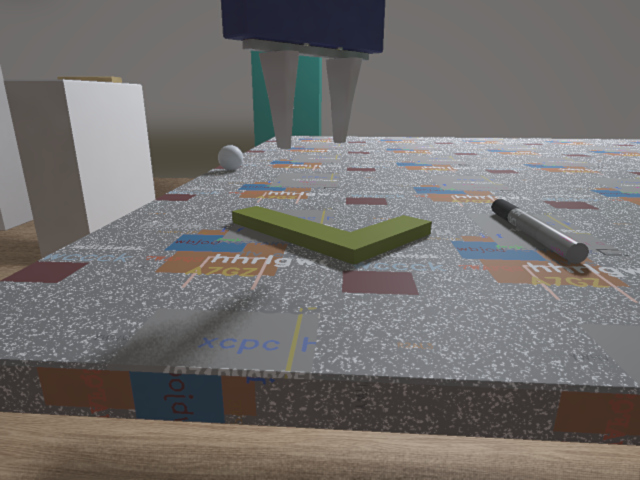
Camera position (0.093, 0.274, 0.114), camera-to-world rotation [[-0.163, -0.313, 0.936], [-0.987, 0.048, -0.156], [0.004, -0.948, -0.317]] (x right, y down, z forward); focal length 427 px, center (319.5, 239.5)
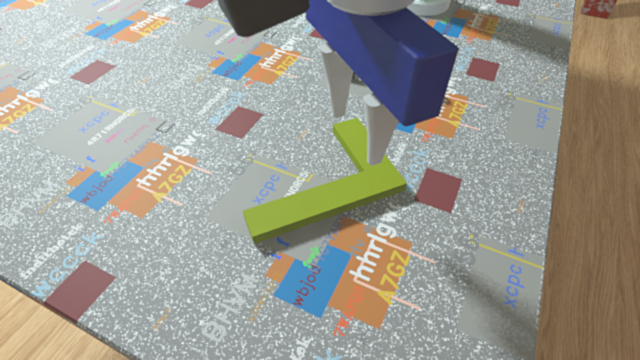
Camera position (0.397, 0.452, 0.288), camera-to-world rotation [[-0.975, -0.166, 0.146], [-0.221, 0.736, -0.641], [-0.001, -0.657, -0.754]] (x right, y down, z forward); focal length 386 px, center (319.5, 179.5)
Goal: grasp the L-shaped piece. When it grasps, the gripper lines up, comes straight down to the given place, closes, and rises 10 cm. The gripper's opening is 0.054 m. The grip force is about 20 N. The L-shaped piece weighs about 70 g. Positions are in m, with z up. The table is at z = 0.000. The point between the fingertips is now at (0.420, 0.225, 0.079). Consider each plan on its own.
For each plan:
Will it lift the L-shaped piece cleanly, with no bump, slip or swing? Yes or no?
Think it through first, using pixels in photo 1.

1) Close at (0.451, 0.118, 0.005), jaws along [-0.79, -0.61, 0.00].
Open fingertips: (398, 216) and (450, 227)
Their height above the table: 0.005 m
Way in: clear.
Between the pads: nothing. They close 0.008 m to the side of it.
Answer: No

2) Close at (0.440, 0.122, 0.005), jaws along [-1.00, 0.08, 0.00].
Open fingertips: (414, 217) and (433, 235)
Their height above the table: 0.005 m
Way in: clear.
The fingers overlap it by 0.007 m from their tips.
They meet a corner or a slope.
That's too steep for friction to hold.
Answer: No

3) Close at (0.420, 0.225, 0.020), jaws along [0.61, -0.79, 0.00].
Open fingertips: (288, 227) and (335, 214)
Their height above the table: 0.020 m
Way in: clear.
Between the pads: nothing. They close 0.008 m short of it.
Answer: No

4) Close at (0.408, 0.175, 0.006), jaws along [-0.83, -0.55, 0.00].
Open fingertips: (352, 231) and (404, 246)
Their height above the table: 0.006 m
Way in: clear.
The fingers overlap it by 0.006 m from their tips.
Width at the pads: 0.029 m
Once gripped, the pads press on it head-on.
Weight: about 70 g
Center of mass: (328, 231), 0.043 m horizontally from the middle of where it's gripped
The pads can hold that.
Answer: Yes

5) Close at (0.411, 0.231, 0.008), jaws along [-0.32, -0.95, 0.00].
Open fingertips: (274, 236) and (342, 239)
Their height above the table: 0.008 m
Way in: a finger hits the L-shaped piece at (346, 237).
Answer: No
